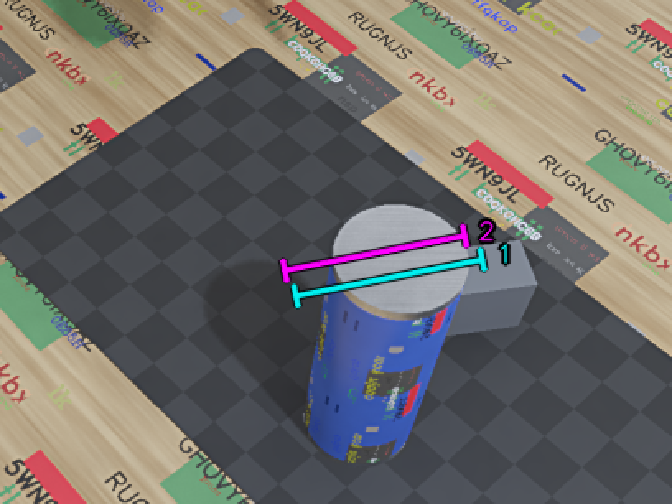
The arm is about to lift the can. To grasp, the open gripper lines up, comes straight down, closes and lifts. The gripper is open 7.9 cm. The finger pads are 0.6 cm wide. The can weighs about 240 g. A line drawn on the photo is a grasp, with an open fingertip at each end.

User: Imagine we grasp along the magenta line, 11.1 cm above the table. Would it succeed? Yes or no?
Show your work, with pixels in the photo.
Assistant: Open fingertips: [284, 270] and [464, 235]
Way in: clear.
The fingers overlap it by 2.3 cm from their tips.
They only catch its edge, so the first finger pushes it aside.
Answer: No
